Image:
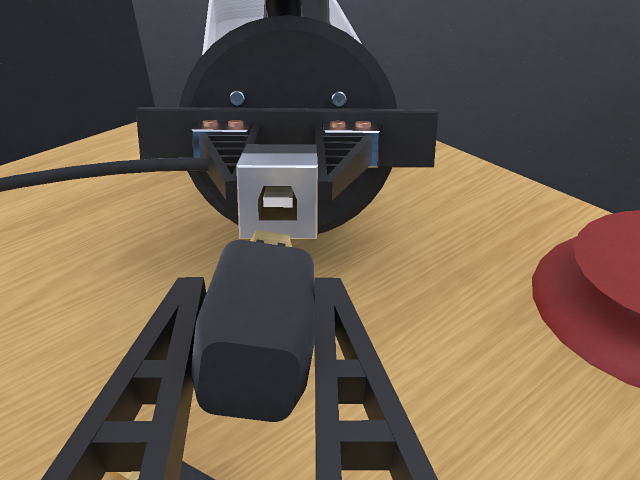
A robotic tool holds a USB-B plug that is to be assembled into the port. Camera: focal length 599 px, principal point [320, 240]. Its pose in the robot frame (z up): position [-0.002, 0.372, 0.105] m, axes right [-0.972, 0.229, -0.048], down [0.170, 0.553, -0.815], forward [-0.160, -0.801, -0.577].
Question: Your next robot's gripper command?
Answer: Roll the USB-B plug 8.8 degrees anticlockwise, as seen from its rear end. Then push it straight in.
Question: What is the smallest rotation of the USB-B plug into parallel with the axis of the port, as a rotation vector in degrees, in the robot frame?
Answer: [0, 0, 0]
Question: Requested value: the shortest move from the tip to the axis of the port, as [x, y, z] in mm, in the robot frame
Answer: [0.1, 0.0, 0.0]
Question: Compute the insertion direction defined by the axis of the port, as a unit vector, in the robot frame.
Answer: [-0.19, -0.95, -0.26]
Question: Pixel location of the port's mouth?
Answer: [277, 203]
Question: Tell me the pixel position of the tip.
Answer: [269, 251]
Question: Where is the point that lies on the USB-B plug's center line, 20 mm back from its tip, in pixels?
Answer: [261, 302]
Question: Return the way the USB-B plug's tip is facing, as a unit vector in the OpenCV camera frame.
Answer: [-0.02, -0.34, 0.94]
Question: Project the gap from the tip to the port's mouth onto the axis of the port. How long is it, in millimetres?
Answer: 29.7 mm
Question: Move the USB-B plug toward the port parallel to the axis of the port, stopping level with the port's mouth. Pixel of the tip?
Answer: [277, 203]
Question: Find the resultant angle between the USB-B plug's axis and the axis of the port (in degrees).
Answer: 0.0 degrees
